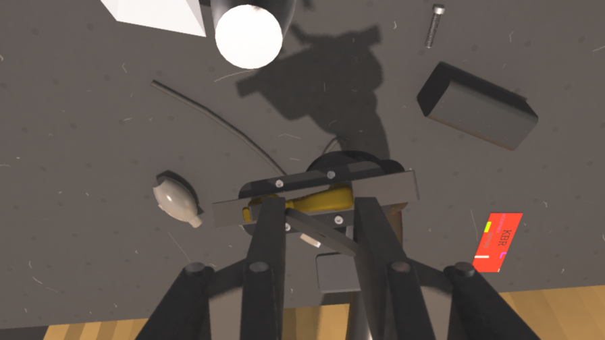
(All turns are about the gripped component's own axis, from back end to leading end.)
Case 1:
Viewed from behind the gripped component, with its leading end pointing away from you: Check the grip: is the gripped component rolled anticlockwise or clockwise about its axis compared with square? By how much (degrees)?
clockwise, 29°
